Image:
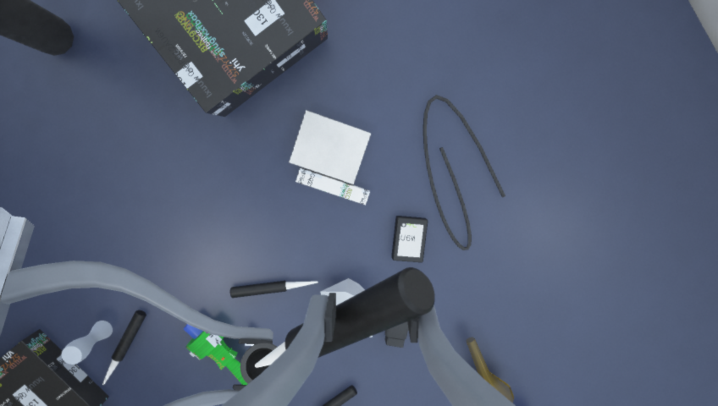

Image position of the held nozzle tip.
[256, 365]
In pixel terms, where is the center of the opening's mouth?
[262, 365]
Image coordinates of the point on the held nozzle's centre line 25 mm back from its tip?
[283, 352]
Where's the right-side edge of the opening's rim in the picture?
[279, 365]
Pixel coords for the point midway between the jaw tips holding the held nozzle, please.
[371, 303]
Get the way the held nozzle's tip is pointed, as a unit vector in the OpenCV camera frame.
[-0.58, 0.45, 0.68]
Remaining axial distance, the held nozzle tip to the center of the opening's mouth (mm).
Unclear when looking along the axis: roughly 0 to 12 mm. A side view would settle it.
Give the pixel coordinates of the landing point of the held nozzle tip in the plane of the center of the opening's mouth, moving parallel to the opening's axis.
[256, 365]
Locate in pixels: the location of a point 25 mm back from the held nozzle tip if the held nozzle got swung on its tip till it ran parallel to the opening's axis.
[255, 365]
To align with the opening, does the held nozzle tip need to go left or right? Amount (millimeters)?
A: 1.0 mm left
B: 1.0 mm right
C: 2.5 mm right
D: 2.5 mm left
C
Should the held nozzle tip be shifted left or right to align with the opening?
Right
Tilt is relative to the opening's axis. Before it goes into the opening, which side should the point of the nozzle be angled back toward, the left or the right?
It should be angled back toward the right.
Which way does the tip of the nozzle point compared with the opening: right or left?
Left
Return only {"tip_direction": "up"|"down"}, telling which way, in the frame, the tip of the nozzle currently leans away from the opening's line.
{"tip_direction": "down"}
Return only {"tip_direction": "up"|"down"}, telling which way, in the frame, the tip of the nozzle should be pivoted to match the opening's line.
{"tip_direction": "up"}
